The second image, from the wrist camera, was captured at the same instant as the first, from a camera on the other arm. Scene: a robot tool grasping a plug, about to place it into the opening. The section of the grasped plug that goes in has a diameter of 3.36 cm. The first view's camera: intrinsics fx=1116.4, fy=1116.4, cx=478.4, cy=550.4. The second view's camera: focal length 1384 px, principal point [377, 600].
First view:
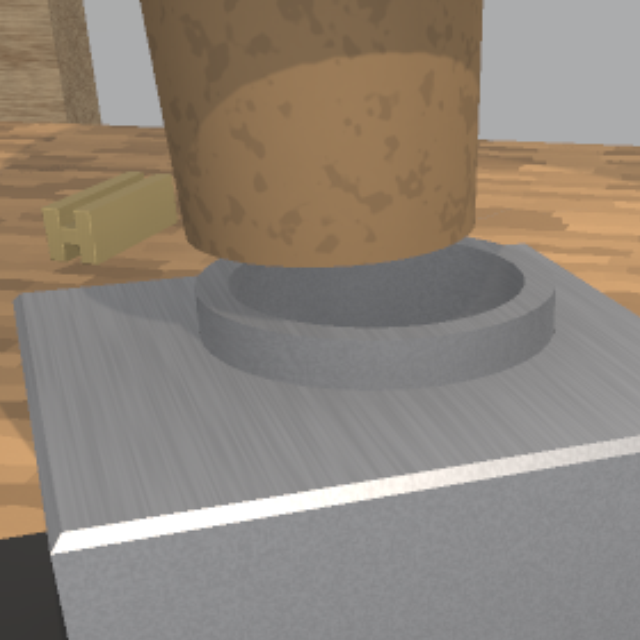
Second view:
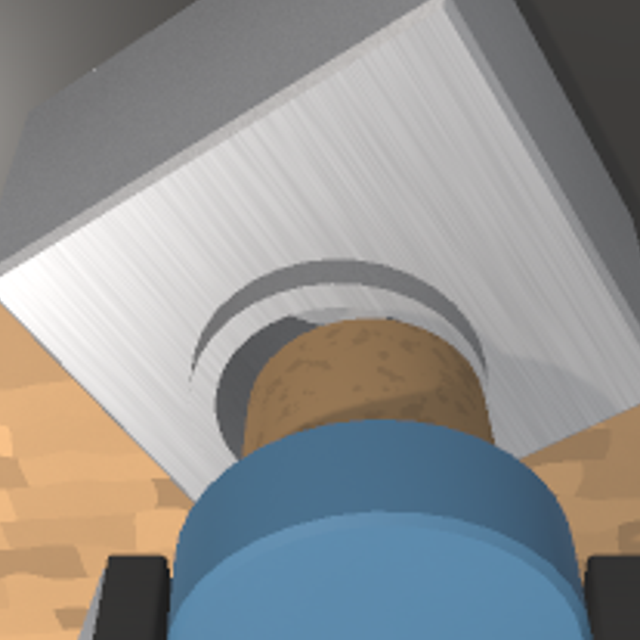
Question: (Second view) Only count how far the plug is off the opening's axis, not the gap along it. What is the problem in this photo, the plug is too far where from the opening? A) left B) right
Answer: B

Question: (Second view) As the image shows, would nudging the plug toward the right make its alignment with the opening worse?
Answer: Yes

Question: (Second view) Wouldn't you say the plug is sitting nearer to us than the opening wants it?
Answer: Yes
